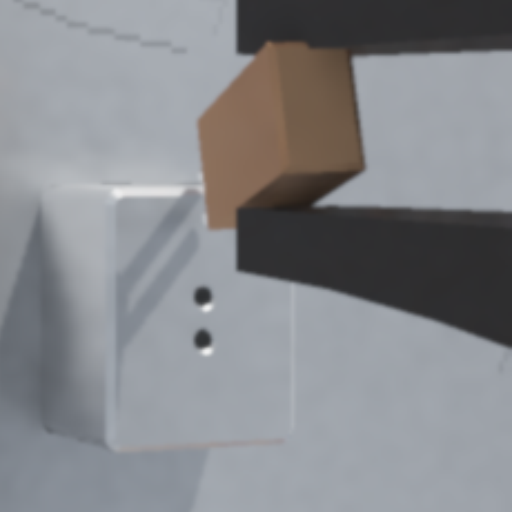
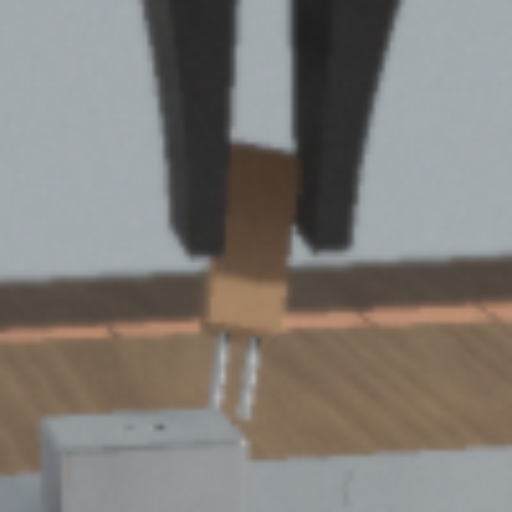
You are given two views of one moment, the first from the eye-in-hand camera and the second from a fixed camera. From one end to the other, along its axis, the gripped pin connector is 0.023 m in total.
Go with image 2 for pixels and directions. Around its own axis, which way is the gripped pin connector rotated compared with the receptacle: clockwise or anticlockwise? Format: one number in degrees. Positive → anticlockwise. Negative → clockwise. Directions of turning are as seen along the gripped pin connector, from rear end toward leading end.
0
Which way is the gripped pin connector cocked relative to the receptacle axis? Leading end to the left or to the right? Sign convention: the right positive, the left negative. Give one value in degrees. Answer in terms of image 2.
-8
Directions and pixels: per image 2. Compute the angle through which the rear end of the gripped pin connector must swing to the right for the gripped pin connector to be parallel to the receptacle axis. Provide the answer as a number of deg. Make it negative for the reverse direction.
-8
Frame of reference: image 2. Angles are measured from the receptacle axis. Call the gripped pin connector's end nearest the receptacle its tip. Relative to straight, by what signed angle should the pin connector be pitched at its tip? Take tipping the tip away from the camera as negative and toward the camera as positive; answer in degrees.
-28°
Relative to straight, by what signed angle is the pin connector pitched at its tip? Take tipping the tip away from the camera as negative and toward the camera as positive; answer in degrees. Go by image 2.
+28°
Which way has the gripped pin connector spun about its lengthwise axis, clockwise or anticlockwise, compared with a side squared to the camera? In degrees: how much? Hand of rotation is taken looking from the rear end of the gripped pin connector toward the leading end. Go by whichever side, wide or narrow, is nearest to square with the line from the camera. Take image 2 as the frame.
Can't tell exactly from this view: somewhere between 1° clockwise and 54° anticlockwise. A closer look or another angle would help.
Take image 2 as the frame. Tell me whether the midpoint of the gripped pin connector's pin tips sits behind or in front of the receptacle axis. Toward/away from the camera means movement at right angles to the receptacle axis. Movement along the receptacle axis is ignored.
Behind
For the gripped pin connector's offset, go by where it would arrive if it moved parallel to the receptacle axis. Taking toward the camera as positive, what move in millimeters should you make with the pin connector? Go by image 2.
1.4 mm
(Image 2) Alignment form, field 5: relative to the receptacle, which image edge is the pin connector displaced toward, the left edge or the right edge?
Right edge
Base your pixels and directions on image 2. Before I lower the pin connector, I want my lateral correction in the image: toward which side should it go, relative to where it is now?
The left.
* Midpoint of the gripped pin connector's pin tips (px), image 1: (209, 197)
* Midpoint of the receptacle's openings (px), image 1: (204, 318)
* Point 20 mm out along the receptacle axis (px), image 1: (488, 363)
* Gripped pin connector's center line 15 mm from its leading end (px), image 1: (274, 141)
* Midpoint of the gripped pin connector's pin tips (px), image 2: (229, 414)
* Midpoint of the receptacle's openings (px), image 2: (142, 427)
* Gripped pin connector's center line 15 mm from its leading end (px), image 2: (251, 241)
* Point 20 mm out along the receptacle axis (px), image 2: (138, 183)
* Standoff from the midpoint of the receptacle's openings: 0.7 mm
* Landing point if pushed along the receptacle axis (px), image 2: (229, 422)
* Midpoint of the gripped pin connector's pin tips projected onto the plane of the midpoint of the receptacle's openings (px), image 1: (201, 196)
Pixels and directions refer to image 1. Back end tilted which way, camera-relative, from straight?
Toward the camera.
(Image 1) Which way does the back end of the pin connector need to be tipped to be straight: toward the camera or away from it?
The back end needs to be tipped away from the camera.
